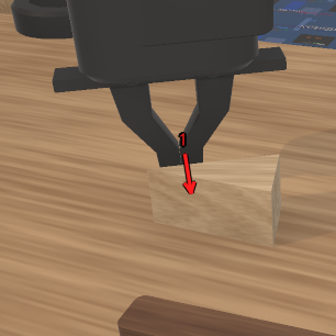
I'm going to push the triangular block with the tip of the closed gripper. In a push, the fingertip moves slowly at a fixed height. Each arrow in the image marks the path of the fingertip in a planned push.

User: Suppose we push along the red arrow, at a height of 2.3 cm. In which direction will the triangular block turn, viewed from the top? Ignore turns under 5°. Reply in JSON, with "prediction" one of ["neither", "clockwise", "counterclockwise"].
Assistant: {"prediction": "counterclockwise"}
